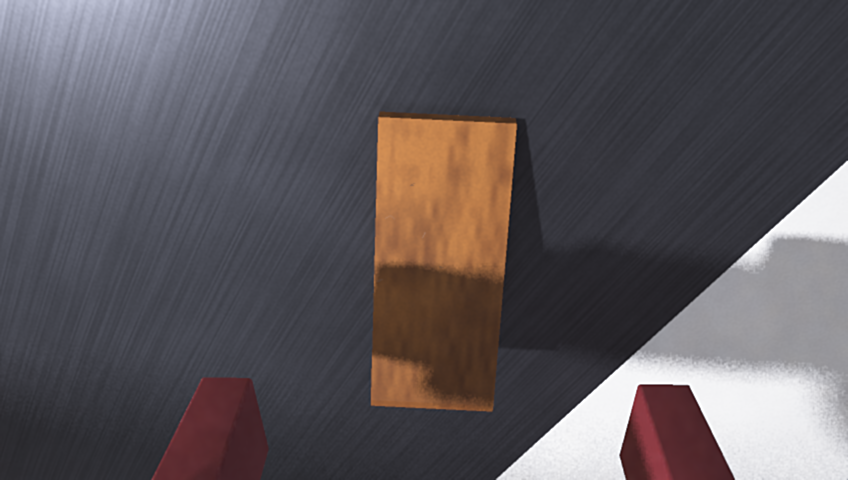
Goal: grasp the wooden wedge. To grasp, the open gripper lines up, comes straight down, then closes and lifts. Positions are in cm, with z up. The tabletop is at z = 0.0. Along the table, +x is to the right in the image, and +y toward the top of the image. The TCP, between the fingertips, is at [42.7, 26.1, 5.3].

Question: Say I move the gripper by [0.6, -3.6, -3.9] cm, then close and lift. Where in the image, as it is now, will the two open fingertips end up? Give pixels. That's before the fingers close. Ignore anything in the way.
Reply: [339, 385] and [590, 389]

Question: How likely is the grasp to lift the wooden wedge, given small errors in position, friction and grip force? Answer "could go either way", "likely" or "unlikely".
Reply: could go either way

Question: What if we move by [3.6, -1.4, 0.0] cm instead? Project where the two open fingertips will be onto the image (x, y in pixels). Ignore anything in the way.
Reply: [458, 468] and [807, 474]

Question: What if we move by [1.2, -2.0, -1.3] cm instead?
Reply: [345, 431] and [653, 436]
